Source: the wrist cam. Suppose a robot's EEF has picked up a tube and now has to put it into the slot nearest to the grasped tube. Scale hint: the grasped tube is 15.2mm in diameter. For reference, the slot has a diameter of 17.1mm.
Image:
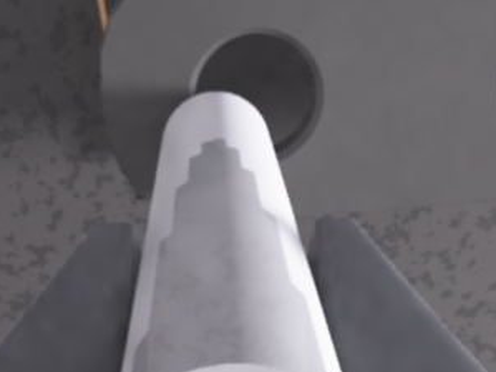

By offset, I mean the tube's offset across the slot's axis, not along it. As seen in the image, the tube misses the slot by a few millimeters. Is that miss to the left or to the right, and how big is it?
To the left, 6.4 mm
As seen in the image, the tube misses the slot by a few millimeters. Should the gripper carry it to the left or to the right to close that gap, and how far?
To the right, 6.4 mm
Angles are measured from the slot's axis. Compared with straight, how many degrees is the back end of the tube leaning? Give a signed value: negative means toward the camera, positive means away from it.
-5°
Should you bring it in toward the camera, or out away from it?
In toward the camera
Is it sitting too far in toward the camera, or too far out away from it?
Too far out away from it
